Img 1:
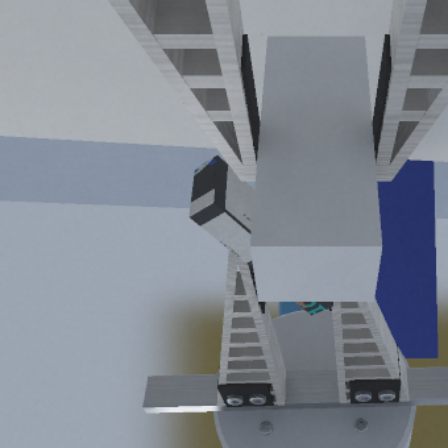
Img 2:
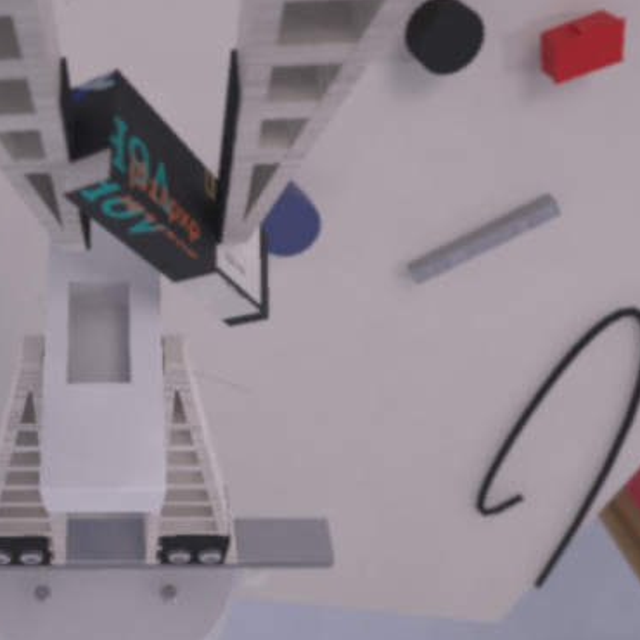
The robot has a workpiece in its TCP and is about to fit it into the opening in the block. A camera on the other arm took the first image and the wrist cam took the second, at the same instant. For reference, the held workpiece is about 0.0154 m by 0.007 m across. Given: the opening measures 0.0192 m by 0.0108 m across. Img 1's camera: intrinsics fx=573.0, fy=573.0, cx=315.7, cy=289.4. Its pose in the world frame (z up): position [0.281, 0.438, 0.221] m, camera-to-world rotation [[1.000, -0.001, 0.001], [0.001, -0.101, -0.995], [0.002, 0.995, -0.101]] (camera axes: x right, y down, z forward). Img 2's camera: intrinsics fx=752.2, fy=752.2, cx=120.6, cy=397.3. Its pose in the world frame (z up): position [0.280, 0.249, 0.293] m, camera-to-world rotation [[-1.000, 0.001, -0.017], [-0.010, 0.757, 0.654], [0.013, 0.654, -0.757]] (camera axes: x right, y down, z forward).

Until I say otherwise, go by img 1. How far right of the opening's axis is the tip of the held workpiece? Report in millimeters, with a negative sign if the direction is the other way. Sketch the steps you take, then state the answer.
Tip at (203, 184), opening at (319, 188)
Gap along the axis ≈ 5.7 mm
Pushed straight in, it lands at (198, 165)
Its miss has a component of 117.5 px left
Scale that way ≈ 4.88 px/mm
Offset = 117.5 / 4.88 = 24.1 mm
Answer: -24.1
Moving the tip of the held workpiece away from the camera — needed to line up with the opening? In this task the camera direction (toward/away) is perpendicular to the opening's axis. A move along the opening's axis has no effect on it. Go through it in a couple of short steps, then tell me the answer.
Img 1: tip at (203, 184), opening at (319, 188)
Img 2: tip at (249, 281), opening at (99, 331)
Let g be the gap along the axis, d the offset away from img 1's camera, and s the offset to the right in img 1
s ≈ -24.1 mm
In img 1 it looks -0.6 mm out along the axis: 0.7 g - 0.71 d - 0.1 s = -0.6
In img 2 it looks 7.8 mm out along the axis: 0.43 g + 0.89 d + 0.15 s = 7.8
Solving: g = 5.8 mm, d = 10.0 mm
Answer: no
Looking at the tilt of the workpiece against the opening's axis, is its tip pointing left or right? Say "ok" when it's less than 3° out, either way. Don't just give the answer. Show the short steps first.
Tip at (203, 184)
10 mm back along its center line: (233, 211)
If it were straight, that would be at (210, 215)
The difference has a component of 24.3 px right
At about 4.38 px/mm, that's 24.3 / 4.38 = 5.5 mm
Its rear end leans asin(5.5 / 10) = 33° that way, so its tip points left
Answer: left
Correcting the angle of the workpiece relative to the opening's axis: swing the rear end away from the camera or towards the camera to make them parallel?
away
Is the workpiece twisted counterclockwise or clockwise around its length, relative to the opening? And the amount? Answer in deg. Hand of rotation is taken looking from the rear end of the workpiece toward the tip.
clockwise, 4°
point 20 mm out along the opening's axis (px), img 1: (319, 249)
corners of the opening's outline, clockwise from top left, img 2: (68, 282), (129, 282), (131, 383), (66, 383)
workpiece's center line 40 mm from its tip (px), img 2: (116, 157)
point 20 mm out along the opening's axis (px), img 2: (97, 271)
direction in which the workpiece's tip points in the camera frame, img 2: [0.55, 0.27, 0.79]
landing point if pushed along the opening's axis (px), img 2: (243, 297)
